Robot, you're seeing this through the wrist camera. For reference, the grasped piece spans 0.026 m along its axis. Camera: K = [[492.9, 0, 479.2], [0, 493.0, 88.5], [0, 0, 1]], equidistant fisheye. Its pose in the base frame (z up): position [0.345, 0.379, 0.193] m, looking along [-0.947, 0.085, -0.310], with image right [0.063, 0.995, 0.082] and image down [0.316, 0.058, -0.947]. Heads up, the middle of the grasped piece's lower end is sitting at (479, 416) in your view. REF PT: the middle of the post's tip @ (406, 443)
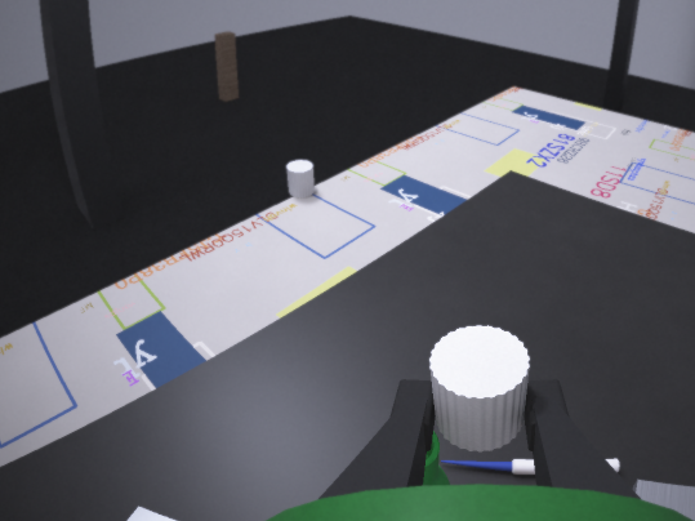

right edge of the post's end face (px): (439, 446)
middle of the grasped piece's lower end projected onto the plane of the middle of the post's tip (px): (477, 428)
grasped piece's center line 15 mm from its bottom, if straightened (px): (484, 386)
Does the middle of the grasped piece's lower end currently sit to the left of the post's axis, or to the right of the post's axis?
right
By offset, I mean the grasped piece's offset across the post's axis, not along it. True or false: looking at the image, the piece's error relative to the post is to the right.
True
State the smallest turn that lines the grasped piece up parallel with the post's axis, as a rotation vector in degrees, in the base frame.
[-5, 0, 0]
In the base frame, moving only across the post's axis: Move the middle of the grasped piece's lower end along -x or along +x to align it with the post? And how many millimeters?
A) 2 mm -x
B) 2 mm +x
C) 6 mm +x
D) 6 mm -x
C
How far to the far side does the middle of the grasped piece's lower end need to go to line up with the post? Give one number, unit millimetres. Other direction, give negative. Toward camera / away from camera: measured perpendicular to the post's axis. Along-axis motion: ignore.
-7
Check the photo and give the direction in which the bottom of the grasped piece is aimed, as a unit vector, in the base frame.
[0.00, 0.08, -1.00]
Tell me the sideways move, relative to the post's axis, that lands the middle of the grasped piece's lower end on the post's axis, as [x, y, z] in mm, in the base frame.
[6.1, -20.1, 0.0]
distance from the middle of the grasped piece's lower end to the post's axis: 21 mm
